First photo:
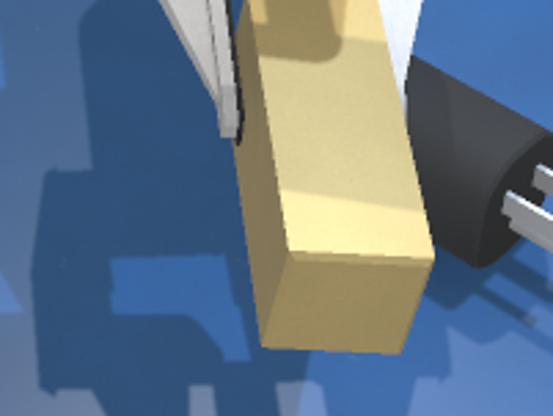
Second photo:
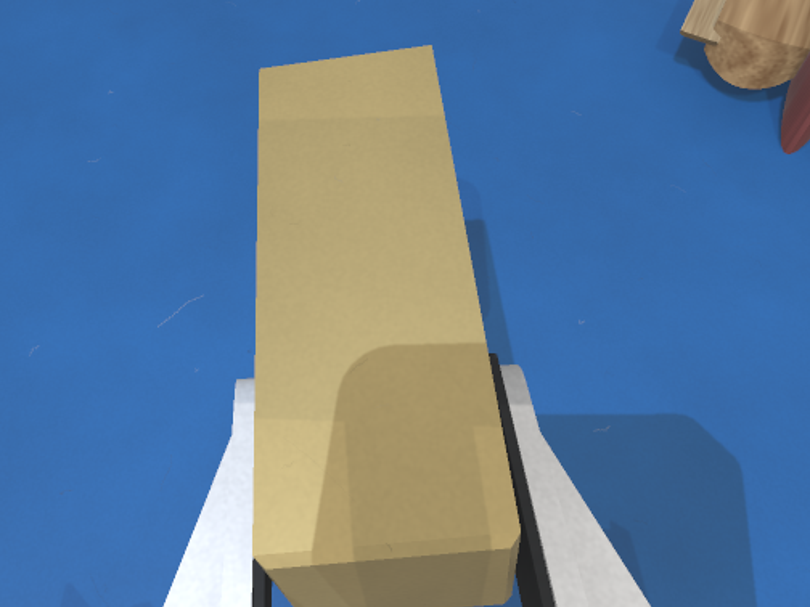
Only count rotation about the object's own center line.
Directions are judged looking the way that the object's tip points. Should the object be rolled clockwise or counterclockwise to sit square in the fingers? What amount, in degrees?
7° clockwise
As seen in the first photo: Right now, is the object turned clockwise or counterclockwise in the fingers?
Clockwise
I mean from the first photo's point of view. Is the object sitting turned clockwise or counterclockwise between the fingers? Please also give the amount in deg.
7° clockwise
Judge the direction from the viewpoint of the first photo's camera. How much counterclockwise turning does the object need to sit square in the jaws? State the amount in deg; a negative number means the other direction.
7
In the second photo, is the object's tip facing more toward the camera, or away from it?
Away
